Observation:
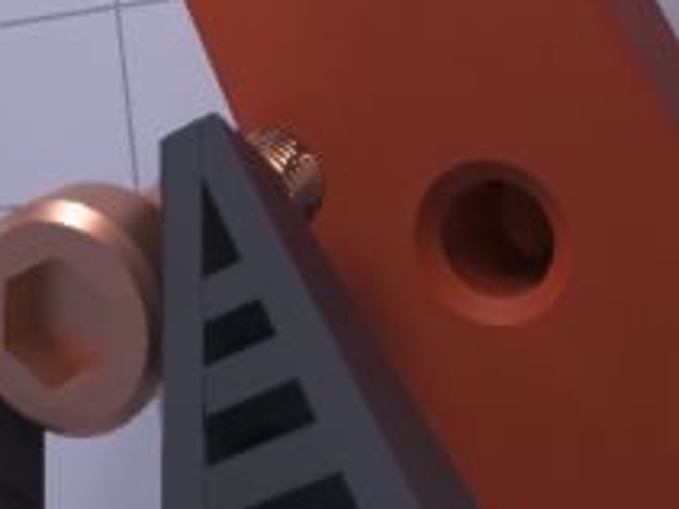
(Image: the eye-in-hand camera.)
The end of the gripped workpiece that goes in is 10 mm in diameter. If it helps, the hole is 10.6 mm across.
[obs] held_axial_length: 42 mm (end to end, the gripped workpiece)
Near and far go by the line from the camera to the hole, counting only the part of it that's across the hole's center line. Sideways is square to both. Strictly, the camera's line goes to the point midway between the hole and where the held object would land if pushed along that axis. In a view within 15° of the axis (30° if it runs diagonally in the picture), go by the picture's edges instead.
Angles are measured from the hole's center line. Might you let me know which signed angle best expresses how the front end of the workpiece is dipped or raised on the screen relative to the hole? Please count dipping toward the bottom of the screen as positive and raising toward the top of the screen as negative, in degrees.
-8°
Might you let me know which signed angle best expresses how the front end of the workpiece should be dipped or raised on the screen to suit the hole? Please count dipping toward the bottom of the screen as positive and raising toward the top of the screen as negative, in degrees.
+8°
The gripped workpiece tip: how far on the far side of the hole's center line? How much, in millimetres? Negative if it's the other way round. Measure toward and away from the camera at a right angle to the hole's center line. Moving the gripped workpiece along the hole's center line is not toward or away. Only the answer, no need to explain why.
14.9
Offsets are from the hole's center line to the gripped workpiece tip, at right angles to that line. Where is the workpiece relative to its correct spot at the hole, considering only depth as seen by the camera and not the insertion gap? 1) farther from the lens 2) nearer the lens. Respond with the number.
1
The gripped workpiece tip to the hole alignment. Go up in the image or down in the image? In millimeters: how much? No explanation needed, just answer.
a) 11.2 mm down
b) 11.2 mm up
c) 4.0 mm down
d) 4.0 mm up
a
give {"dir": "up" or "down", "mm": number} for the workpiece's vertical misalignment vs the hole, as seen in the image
{"dir": "up", "mm": 11.2}
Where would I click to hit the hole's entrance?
(491, 241)
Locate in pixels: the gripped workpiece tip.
(275, 180)
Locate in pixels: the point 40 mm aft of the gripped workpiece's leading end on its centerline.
(66, 316)
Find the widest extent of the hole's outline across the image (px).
124 px
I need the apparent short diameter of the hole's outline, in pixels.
110 px
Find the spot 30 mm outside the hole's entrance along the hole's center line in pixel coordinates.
(382, 296)
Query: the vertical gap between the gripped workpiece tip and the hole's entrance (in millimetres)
7.8 mm
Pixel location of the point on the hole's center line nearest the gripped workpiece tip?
(467, 253)
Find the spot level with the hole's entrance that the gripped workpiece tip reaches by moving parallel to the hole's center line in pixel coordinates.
(307, 173)
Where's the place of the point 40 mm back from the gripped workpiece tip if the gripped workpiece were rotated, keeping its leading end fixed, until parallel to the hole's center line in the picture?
(40, 236)
